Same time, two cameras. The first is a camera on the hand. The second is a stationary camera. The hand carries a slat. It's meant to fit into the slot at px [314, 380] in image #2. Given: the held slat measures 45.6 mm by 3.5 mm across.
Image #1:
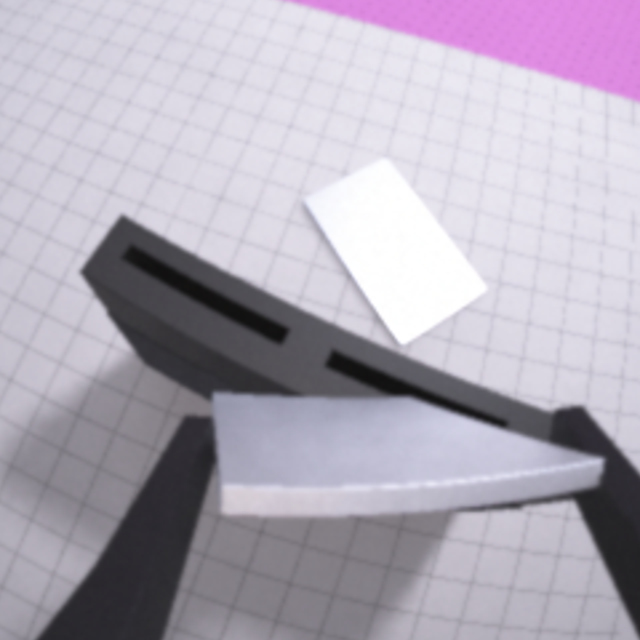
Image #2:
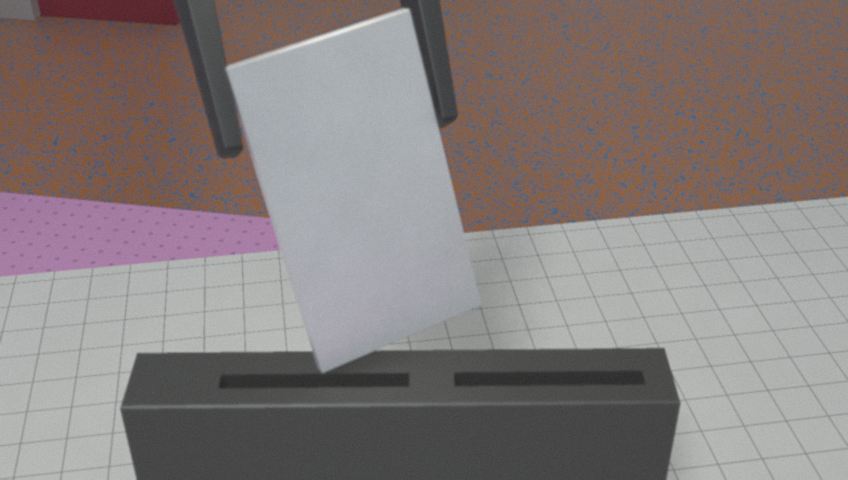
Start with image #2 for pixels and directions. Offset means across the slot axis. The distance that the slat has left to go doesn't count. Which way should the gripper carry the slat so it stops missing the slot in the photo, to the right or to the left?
It should carry it to the left.

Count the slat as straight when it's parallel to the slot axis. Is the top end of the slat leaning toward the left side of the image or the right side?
Left side

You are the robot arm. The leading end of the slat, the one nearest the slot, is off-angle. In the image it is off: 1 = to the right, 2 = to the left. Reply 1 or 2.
1

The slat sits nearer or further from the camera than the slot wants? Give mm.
Further, 11 mm.

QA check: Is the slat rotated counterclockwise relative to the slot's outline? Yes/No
Yes

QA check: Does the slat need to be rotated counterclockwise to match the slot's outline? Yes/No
No

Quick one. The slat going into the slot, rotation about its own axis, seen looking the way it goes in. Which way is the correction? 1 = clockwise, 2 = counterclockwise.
1

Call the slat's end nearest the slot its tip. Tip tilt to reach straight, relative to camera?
14.4° away from the camera.

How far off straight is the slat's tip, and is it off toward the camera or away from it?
14.4°, toward the camera

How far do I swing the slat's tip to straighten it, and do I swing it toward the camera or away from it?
14.4°, away from the camera
